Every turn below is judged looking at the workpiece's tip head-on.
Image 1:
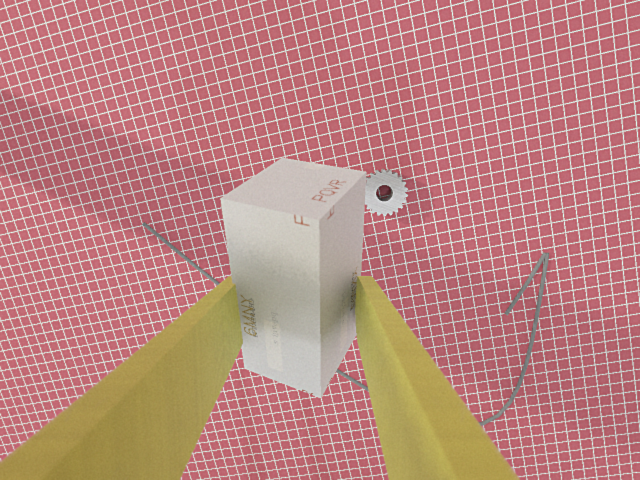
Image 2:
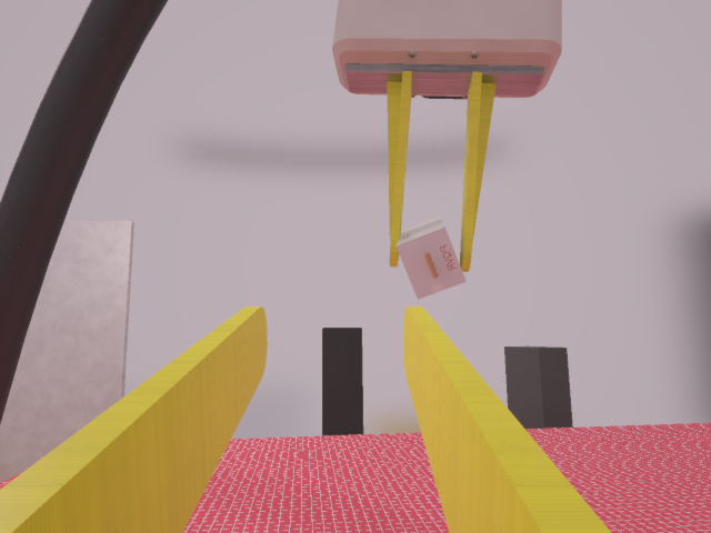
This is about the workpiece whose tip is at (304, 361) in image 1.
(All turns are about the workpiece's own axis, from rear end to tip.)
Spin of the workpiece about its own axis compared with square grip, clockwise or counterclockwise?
Counterclockwise
